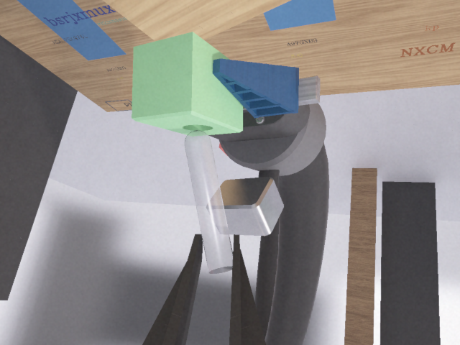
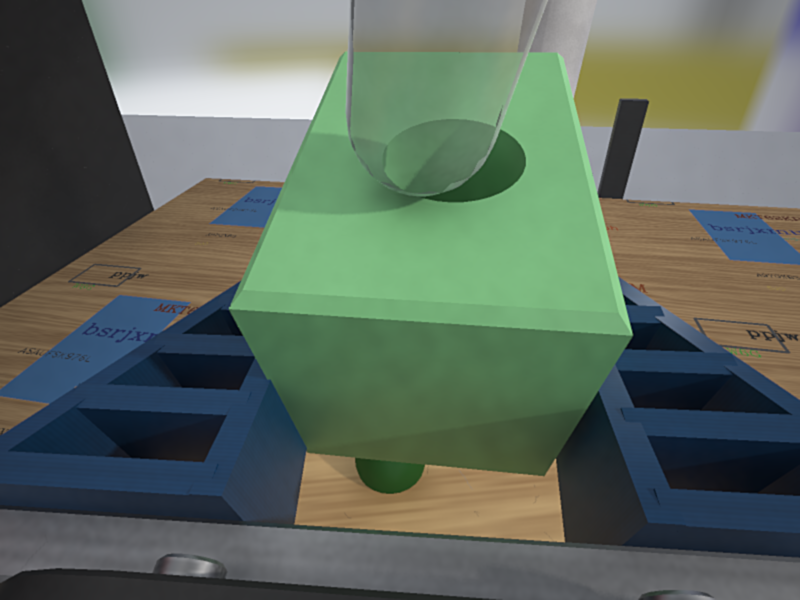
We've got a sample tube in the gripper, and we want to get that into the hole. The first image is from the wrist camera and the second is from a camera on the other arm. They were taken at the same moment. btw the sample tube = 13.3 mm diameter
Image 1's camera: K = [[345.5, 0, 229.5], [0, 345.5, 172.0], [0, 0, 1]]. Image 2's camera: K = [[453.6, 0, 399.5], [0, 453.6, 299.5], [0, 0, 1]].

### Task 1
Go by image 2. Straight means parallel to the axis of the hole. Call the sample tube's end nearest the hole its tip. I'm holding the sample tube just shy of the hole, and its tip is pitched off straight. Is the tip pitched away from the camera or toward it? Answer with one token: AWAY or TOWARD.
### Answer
AWAY
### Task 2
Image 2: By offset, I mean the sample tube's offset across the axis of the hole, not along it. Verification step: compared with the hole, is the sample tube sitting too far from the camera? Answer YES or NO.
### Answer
NO
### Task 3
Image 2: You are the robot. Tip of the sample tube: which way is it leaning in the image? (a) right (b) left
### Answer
b
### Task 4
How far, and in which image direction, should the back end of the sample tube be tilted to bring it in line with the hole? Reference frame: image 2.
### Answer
10.3° to the left
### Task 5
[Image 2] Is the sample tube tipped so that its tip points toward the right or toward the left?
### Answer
Its tip points toward the left.
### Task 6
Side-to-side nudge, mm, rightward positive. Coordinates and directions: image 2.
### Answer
4.2 mm
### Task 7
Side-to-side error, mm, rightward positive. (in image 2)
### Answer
-4.2 mm
